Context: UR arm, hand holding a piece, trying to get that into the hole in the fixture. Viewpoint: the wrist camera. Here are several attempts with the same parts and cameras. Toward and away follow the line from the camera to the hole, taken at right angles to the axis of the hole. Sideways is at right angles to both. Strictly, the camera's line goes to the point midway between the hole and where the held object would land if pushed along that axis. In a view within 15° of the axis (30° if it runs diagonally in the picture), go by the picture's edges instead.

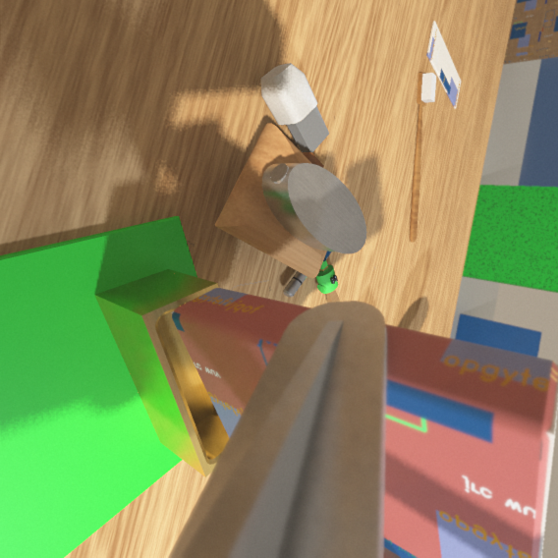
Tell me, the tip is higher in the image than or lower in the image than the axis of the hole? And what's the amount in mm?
4 mm higher
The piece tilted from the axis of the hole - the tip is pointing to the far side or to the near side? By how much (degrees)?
3° to the far side
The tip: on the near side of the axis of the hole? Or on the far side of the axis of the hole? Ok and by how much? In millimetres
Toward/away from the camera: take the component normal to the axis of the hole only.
6 mm to the near side

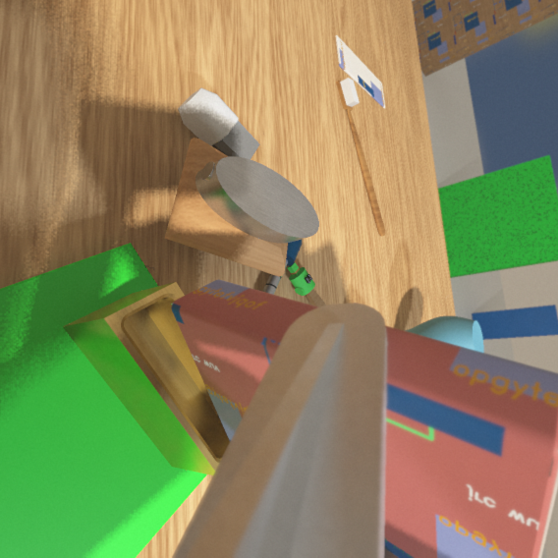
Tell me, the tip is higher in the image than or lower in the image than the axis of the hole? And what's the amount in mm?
3 mm higher
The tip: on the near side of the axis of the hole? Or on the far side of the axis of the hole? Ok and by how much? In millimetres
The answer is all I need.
3 mm to the near side
